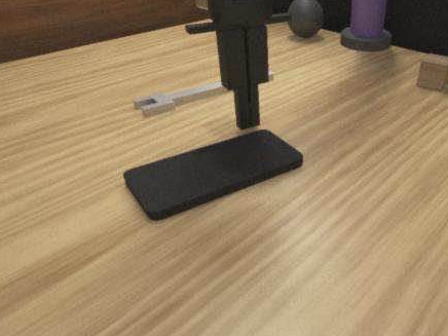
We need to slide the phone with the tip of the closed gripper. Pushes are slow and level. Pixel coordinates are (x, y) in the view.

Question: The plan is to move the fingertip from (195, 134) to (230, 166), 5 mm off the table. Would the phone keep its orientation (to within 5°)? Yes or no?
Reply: No
